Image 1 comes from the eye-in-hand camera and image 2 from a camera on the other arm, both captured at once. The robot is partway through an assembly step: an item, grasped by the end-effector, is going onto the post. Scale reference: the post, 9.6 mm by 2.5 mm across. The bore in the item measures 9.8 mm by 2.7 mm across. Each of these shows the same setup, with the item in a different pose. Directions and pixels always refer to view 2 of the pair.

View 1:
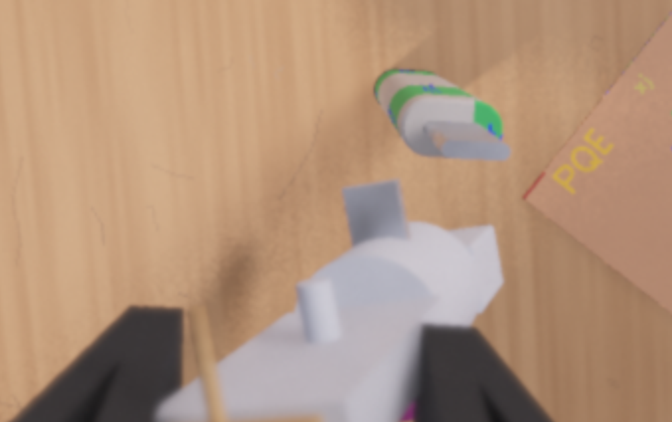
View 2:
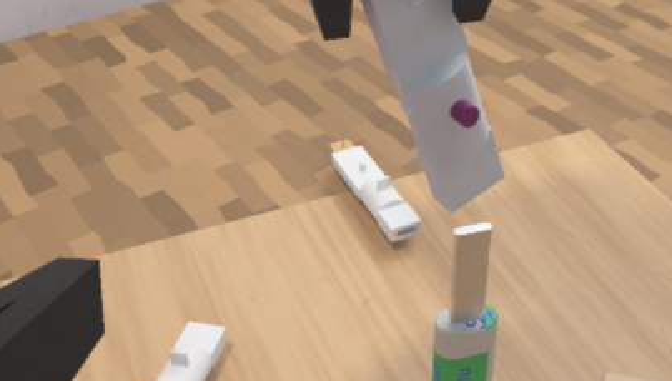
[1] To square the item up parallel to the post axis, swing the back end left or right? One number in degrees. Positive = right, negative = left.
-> 16
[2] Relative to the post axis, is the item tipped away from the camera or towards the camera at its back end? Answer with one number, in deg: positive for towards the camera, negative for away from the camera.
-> 8
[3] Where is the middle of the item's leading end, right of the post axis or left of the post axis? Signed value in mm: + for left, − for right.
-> 1.4
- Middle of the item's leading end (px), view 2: (469, 187)
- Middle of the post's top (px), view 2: (472, 228)

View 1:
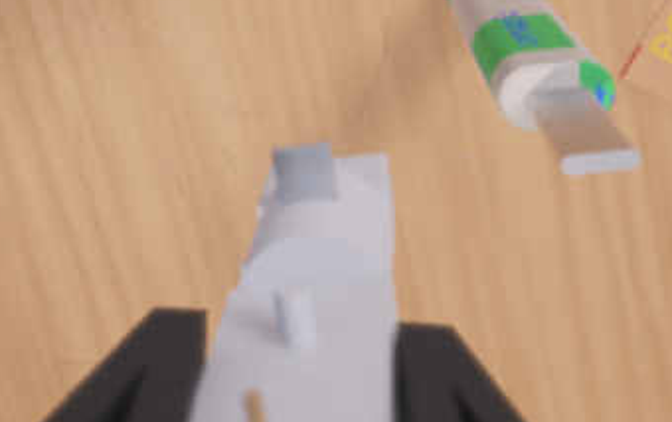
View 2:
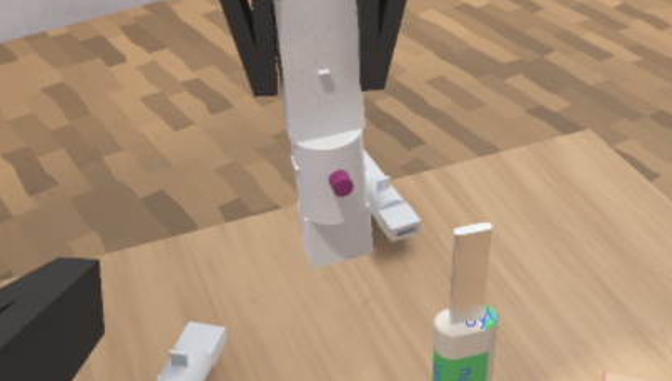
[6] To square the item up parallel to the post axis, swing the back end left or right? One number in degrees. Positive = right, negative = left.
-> 3
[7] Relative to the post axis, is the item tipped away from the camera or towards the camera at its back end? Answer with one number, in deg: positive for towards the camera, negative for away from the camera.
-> 0
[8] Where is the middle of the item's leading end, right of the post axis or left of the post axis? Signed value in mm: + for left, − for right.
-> 31.2
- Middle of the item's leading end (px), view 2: (338, 251)
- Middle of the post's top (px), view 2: (472, 228)

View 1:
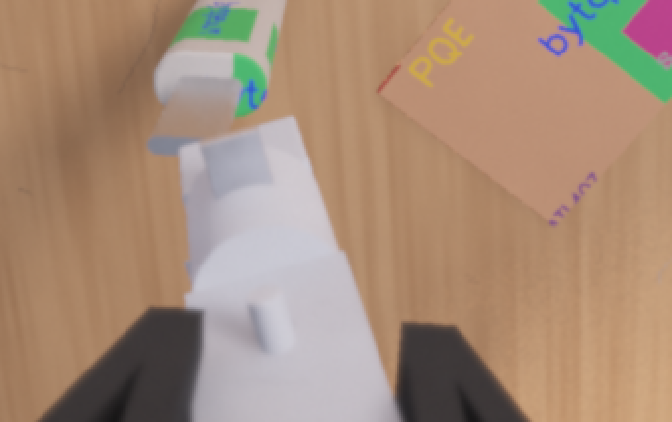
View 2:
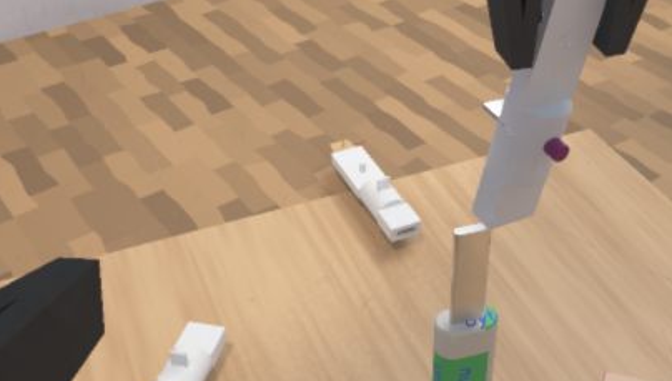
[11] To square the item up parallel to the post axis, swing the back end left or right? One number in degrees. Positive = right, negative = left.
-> -10
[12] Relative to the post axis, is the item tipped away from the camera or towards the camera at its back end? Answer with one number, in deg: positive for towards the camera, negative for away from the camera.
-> 0
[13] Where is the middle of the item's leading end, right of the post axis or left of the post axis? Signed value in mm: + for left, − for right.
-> -6.8
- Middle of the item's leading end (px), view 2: (502, 214)
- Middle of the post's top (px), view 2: (472, 228)

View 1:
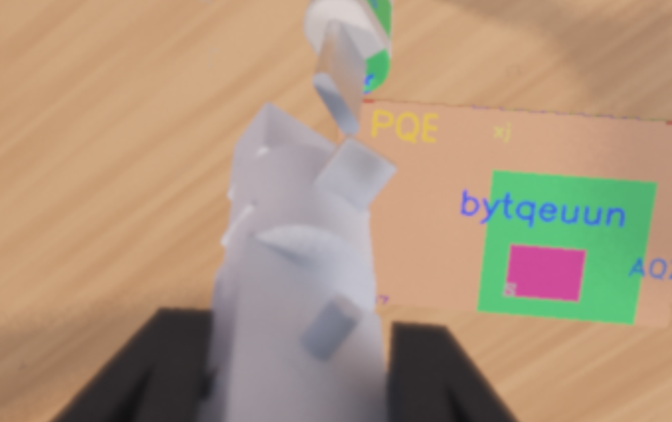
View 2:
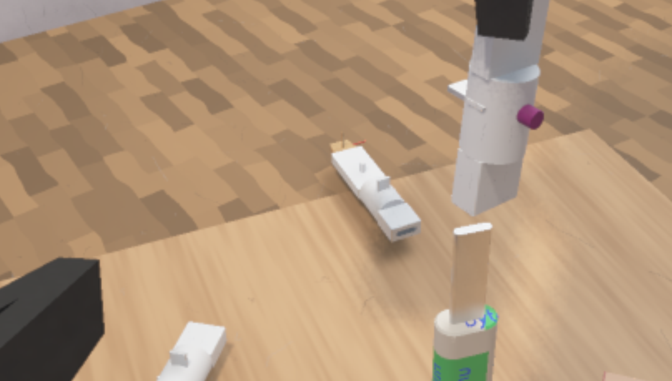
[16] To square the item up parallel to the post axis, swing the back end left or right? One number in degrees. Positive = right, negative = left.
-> -4
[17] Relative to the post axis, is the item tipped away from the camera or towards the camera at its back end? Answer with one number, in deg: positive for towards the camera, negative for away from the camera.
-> -4
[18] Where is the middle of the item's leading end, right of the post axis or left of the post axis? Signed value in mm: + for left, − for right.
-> -2.1
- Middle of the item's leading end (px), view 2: (484, 199)
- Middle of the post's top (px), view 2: (472, 228)
